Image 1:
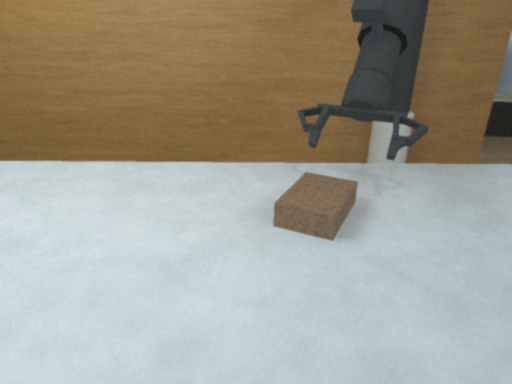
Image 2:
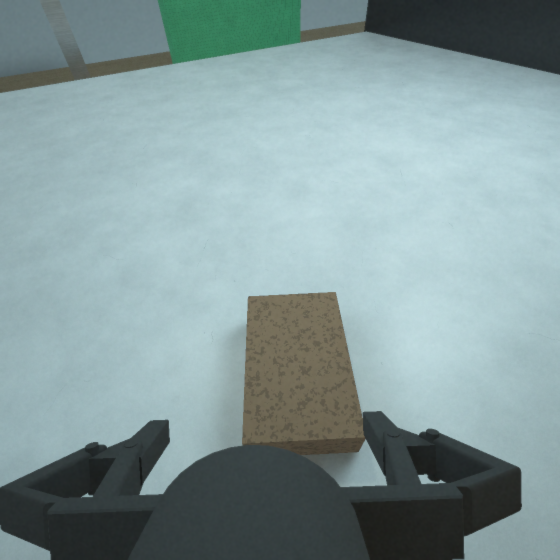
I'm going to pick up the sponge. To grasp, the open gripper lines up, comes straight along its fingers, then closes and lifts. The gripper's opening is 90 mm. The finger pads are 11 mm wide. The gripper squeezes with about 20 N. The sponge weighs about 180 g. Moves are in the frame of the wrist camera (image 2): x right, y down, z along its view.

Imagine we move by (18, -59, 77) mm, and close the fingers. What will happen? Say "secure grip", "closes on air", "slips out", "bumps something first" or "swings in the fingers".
closes on air
